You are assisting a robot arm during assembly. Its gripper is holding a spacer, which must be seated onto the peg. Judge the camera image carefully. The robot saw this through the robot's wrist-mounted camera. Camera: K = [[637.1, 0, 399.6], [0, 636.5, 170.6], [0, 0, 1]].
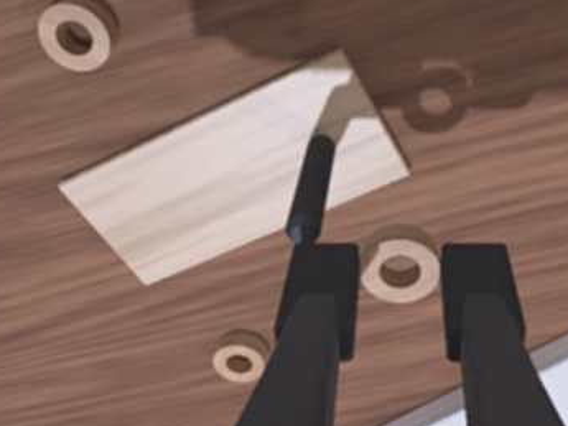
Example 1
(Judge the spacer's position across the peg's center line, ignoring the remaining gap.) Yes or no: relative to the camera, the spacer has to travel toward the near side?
Yes
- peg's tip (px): [302, 234]
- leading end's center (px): [400, 254]
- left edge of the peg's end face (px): [291, 233]
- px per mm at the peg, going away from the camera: 4.8
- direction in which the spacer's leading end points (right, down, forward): [0.00, -0.50, 0.87]
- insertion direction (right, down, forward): [0.00, -0.50, 0.87]
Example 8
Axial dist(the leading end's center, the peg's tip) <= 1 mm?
yes
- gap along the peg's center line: 0.000 m
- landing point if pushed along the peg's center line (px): [400, 253]
